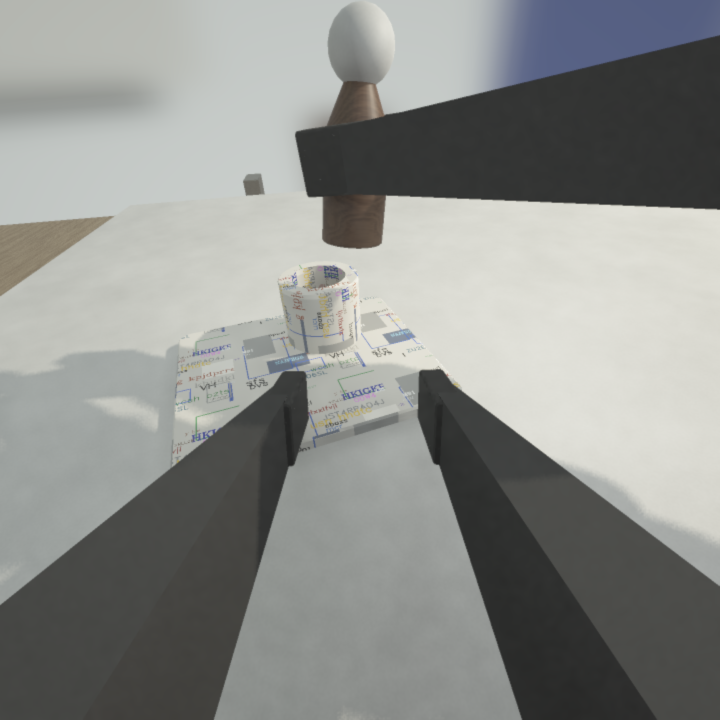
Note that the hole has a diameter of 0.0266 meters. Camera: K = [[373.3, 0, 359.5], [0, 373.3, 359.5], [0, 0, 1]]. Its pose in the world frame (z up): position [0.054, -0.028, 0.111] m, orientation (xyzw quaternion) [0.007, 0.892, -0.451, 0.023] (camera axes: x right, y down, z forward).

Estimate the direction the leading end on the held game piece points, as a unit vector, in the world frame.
[0.10, 0.10, -0.99]
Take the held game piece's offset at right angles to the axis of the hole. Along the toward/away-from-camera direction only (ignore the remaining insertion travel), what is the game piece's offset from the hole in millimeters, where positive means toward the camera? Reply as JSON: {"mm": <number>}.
{"mm": 19}
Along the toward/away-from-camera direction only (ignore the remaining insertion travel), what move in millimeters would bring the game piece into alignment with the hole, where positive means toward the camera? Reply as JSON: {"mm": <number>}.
{"mm": -19}
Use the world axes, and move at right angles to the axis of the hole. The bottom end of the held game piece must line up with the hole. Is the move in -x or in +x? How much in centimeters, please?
1.8 cm +x
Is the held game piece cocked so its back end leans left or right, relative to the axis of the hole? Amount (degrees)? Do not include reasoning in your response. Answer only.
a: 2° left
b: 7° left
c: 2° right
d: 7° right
d
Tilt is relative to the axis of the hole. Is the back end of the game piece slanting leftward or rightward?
It slants rightward.
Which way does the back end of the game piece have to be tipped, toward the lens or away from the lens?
Toward the lens
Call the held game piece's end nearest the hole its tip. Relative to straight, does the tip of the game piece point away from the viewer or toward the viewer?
toward
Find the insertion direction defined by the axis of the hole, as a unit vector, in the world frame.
[0.00, 0.00, -1.00]
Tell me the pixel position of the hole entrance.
(317, 276)
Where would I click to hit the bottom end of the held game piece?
(352, 241)
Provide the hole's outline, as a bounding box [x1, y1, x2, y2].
[290, 265, 345, 288]
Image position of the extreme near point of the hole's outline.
(317, 288)
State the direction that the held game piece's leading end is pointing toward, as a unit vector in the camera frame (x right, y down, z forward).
[-0.06, 0.86, 0.51]
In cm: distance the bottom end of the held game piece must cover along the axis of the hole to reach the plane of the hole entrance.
2.2 cm
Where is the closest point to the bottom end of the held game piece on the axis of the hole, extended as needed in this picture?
(312, 229)
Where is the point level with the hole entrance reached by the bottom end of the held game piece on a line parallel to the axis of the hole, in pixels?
(355, 290)
